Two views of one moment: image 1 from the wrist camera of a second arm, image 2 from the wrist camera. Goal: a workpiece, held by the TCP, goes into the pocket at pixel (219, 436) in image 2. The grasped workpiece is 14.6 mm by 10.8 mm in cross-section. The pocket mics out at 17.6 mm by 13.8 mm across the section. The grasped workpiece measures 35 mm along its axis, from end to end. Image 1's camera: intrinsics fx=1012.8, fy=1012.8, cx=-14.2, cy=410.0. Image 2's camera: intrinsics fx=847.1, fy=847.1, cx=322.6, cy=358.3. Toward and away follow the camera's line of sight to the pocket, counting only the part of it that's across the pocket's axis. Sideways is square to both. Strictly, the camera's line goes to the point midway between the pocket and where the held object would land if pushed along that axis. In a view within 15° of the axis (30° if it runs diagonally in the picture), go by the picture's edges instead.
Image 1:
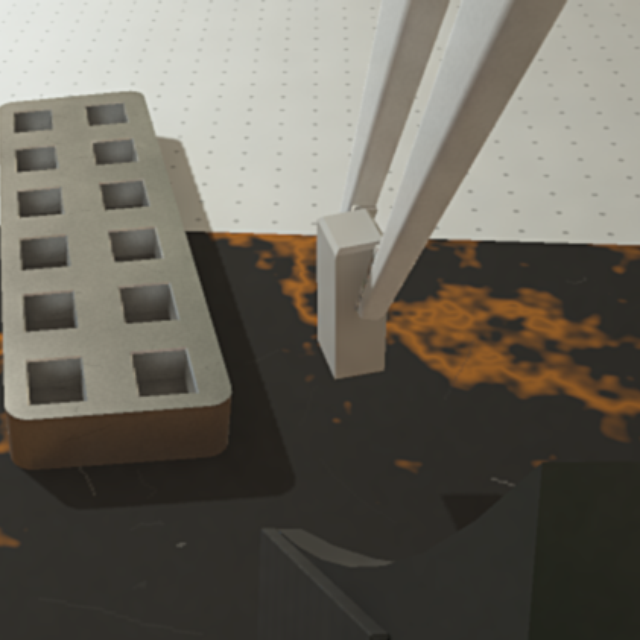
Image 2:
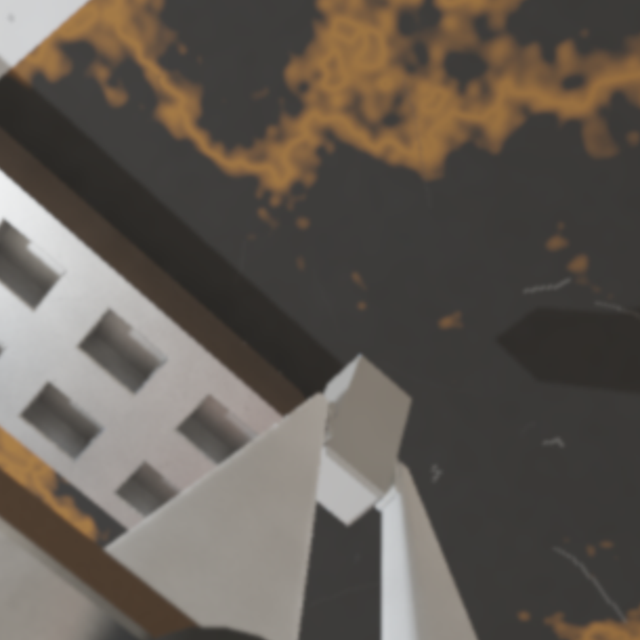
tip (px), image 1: (349, 357)
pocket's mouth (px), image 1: (163, 371)
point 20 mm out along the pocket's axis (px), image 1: (164, 305)
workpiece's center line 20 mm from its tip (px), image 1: (351, 287)
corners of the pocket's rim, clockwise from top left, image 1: (131, 352), (185, 348), (196, 391), (139, 395)
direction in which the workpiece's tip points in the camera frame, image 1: [0.22, 0.73, 0.64]
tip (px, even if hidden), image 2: (370, 389)
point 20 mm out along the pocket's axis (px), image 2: (195, 479)
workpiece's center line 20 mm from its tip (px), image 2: (352, 441)
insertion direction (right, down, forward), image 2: [0.16, -0.40, 0.90]
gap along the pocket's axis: 11.0 mm
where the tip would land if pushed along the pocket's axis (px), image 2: (375, 368)
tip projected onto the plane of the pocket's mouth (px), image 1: (343, 394)
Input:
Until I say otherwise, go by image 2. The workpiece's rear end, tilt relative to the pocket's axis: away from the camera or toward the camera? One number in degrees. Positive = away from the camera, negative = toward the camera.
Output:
7
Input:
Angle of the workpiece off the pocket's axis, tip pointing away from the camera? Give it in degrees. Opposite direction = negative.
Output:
-7
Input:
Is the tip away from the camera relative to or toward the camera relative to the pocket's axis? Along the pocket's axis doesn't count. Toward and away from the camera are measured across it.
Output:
toward
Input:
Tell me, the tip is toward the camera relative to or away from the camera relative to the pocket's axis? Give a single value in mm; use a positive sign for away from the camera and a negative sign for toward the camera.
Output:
-33.3
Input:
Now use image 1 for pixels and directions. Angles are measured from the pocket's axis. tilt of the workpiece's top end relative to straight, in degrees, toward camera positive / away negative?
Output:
+3°
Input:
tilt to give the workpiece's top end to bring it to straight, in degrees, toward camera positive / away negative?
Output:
-3°
